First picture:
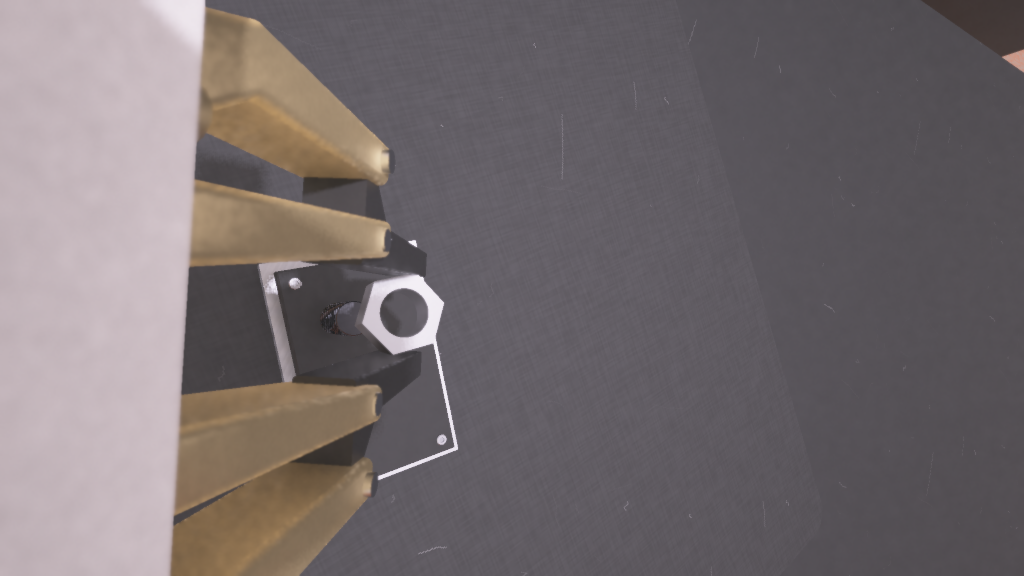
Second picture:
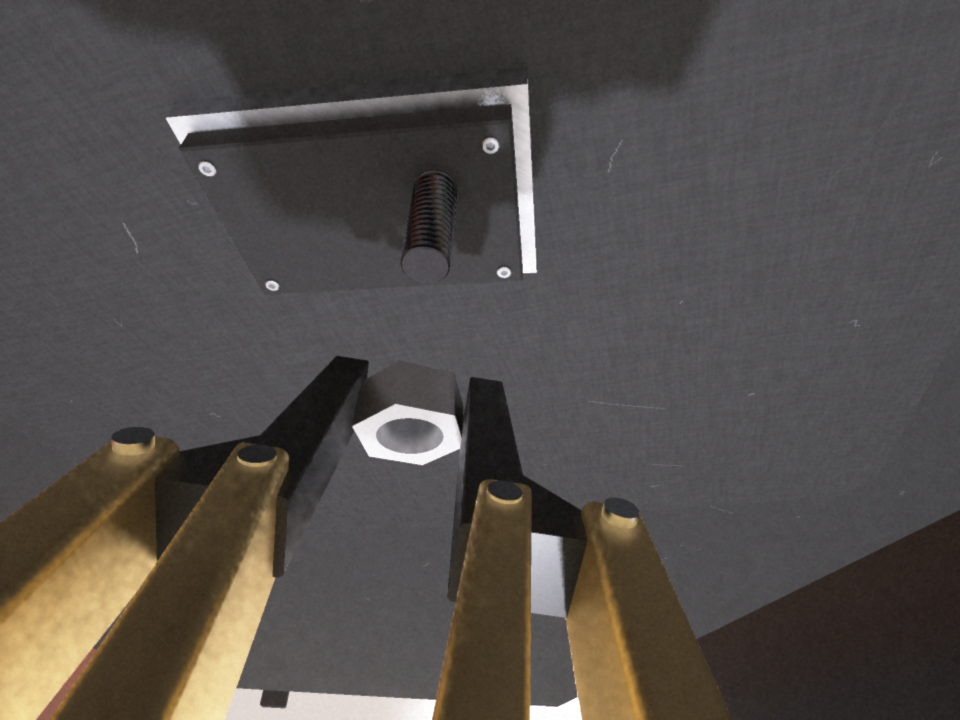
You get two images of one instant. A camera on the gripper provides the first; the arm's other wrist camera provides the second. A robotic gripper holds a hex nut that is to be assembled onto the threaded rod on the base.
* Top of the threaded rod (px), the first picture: (354, 318)
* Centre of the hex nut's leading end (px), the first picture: (394, 315)
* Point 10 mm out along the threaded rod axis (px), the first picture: (361, 318)
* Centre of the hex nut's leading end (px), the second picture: (412, 393)
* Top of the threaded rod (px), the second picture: (425, 266)
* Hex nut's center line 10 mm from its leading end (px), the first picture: (404, 312)
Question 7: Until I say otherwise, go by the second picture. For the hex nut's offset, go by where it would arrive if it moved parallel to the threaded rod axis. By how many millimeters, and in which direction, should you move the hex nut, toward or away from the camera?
3.4 mm toward the camera
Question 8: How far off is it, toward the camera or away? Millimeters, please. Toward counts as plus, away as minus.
-3.4 mm
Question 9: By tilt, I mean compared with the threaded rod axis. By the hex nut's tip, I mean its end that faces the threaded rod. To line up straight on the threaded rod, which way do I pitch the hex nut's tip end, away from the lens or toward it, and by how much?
Toward the lens, 2°
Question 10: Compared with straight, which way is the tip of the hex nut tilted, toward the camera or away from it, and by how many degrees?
Away from the camera, 2°
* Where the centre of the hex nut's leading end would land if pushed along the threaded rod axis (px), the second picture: (427, 277)
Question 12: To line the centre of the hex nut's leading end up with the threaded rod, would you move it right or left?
Left
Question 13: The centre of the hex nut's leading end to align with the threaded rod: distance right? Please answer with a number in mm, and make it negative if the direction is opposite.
-0.9
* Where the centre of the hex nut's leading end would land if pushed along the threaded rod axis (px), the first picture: (364, 316)
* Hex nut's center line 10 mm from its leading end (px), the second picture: (410, 436)
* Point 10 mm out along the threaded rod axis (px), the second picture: (420, 297)
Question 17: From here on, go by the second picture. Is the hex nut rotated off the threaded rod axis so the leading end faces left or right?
Left
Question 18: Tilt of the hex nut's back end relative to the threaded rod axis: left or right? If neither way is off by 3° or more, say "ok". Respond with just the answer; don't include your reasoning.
Right
